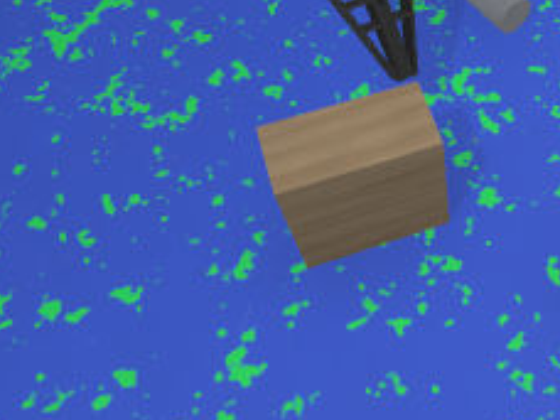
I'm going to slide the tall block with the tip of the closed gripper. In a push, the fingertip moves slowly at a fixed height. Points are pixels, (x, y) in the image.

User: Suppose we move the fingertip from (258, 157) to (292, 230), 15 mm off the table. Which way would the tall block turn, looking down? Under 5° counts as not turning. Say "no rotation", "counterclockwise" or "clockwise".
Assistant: counterclockwise
